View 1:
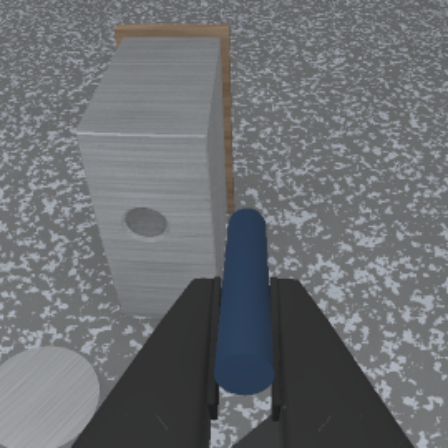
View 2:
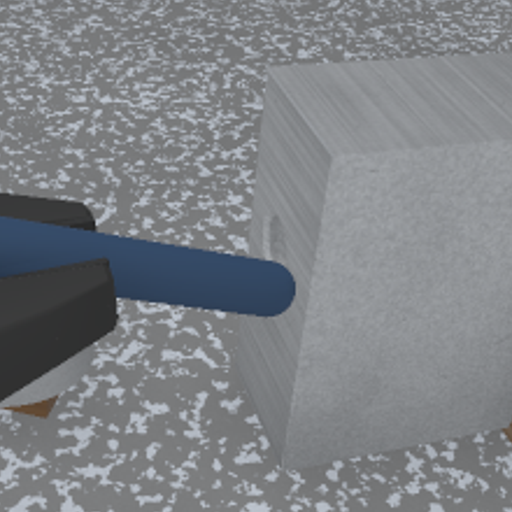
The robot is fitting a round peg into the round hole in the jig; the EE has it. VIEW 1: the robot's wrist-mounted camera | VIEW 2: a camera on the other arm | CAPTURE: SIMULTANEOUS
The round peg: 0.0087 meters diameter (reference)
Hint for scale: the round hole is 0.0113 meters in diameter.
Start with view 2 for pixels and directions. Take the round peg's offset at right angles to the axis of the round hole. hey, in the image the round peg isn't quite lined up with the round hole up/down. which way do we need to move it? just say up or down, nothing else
up
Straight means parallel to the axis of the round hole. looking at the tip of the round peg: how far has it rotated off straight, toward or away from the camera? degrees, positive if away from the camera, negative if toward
+12°
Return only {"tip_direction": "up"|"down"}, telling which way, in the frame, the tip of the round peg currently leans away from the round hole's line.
{"tip_direction": "down"}
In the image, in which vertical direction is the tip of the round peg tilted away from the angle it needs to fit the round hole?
Down
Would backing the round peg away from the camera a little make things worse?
No
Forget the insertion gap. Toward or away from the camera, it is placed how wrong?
Too much toward the camera
